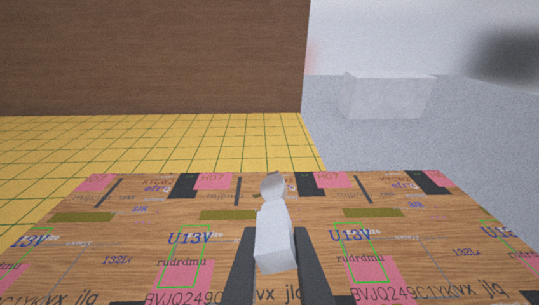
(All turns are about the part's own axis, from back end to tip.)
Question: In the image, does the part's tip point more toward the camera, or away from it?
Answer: Away
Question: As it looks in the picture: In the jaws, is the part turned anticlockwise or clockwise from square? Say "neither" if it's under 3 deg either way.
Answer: Anticlockwise
